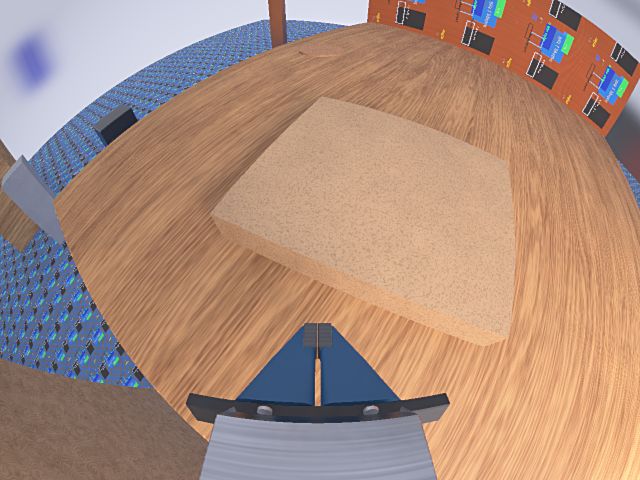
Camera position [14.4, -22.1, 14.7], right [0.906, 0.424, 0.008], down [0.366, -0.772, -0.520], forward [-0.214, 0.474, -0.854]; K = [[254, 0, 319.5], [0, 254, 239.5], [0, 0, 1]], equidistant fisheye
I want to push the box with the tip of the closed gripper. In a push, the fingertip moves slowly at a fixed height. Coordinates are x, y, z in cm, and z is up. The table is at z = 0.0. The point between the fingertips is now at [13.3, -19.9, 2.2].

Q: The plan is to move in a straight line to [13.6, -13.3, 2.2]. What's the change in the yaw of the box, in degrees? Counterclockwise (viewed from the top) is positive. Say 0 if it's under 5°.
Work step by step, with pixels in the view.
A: The push goes from [317, 329] to [368, 229].
In the view, it goes mostly up.
The center of mass is at [392, 188]. Projected to the push's height, it's at [395, 180].
The push's line passes through the center of mass.
Pushing up, through the center of mass, slides it with almost no turn.
Answer: 0
